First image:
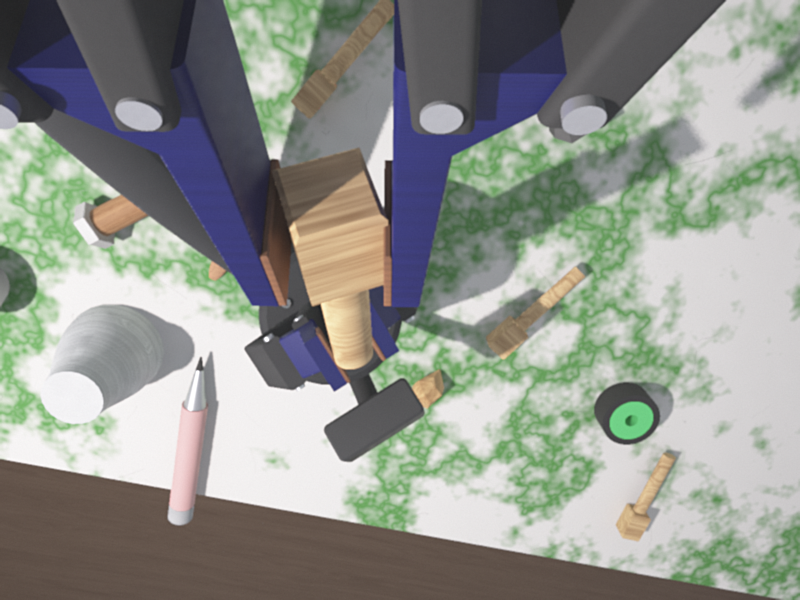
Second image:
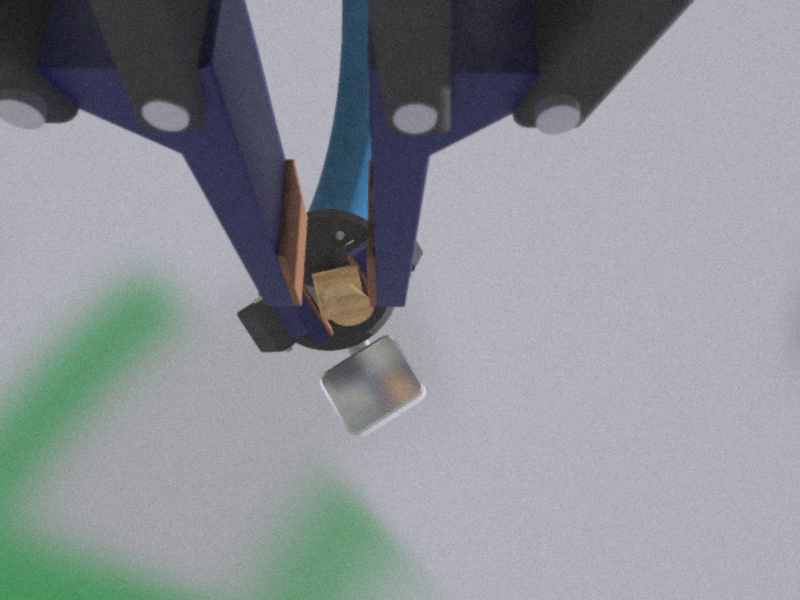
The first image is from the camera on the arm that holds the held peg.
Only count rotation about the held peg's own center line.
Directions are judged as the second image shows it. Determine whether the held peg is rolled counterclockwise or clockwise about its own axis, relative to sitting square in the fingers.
Clockwise

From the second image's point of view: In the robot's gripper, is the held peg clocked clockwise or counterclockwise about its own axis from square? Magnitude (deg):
19° clockwise
